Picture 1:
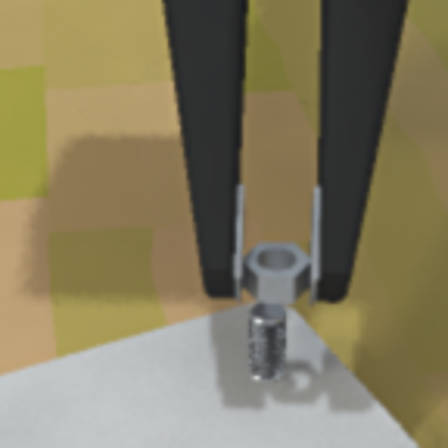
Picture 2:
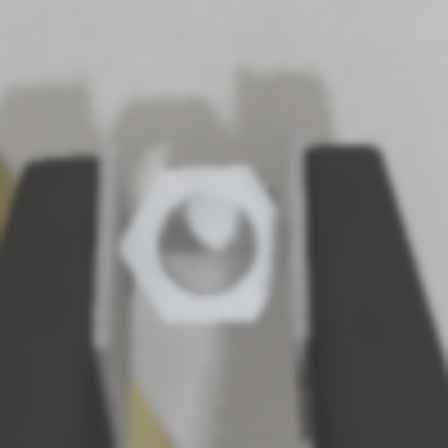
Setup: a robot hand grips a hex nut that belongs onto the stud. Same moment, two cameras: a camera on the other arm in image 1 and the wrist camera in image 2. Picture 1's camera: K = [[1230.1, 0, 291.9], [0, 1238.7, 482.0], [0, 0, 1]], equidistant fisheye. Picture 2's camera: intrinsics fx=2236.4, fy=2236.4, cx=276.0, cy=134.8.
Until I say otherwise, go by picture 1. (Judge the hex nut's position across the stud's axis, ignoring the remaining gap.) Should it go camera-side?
Yes.

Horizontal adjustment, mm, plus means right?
-1 mm

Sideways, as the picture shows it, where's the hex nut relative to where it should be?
Too far right

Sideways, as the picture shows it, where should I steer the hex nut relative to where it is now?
Further left
